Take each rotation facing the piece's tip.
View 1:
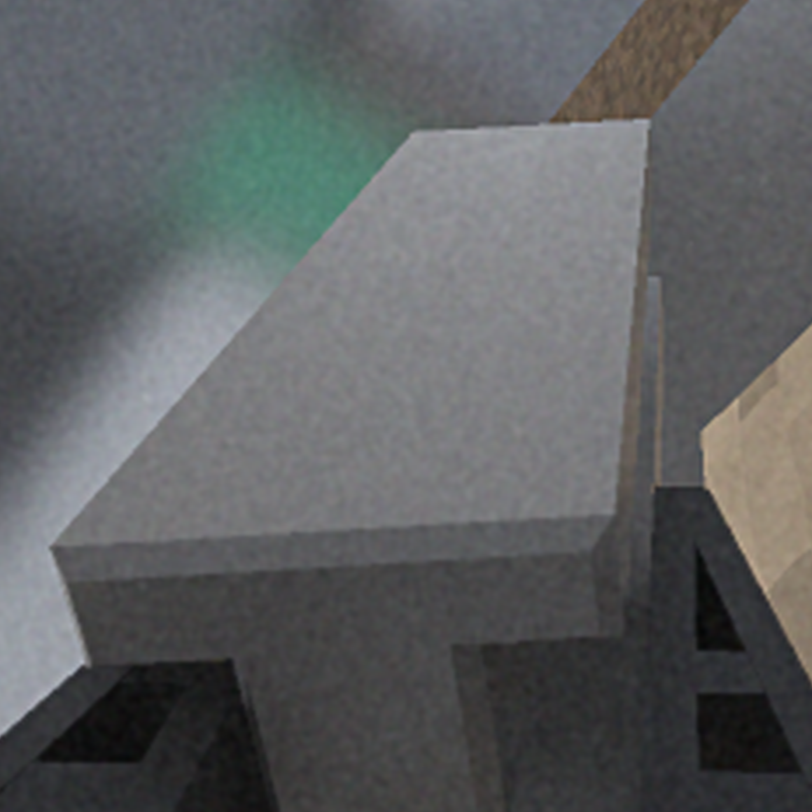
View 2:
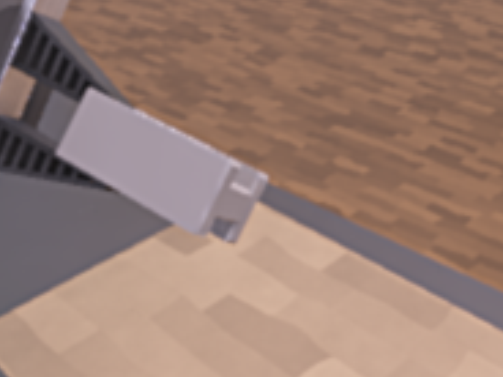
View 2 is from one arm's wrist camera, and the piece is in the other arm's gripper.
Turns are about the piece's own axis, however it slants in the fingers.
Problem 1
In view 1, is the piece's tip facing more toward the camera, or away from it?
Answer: away
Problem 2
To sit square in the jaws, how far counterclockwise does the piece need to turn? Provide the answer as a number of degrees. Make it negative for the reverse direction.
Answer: 5
